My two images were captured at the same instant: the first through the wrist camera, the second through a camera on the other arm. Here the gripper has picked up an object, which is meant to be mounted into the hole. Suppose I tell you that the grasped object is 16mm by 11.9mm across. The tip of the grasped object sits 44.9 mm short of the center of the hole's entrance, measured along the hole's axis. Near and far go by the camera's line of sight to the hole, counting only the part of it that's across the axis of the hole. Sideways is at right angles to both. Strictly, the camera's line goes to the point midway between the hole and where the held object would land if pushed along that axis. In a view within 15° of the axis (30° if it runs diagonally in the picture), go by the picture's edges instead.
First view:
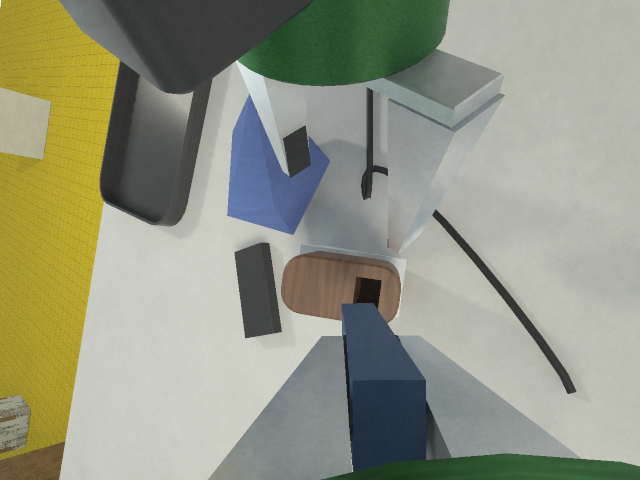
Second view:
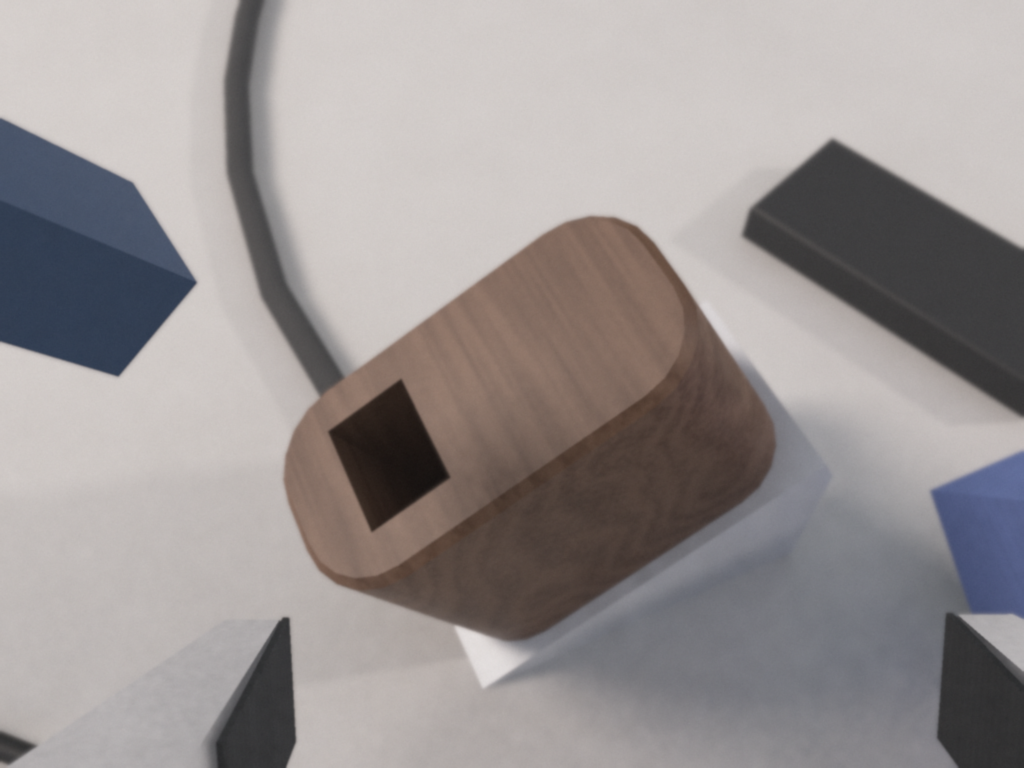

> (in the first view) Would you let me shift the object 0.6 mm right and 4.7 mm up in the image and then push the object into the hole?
Not yet. Tilt the object's rear end 8° left, pivoting on its tip. Twist it 8° clockwise, as seen from its rear end. Then make that move, and slide it straight in.
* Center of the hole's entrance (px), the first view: (366, 295)
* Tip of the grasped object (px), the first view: (357, 324)
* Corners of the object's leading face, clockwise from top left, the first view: (341, 303), (373, 303), (373, 345), (342, 345)
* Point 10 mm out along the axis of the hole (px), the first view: (365, 298)
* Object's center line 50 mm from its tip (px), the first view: (368, 361)
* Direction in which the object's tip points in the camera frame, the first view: [0.01, 0.00, 1.00]
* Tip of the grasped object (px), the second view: (126, 277)
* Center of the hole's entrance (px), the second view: (386, 453)
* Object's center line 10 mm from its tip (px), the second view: (34, 240)
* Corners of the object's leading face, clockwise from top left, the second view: (133, 182), (197, 282), (118, 377), (61, 271)
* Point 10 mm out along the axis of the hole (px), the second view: (344, 429)
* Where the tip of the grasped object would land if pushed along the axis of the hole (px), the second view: (373, 425)
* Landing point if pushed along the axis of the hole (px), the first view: (365, 304)
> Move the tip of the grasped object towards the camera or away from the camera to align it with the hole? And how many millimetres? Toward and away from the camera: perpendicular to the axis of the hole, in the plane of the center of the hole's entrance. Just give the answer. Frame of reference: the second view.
Towards, 4.1 mm
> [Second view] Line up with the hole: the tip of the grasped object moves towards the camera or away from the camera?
Towards
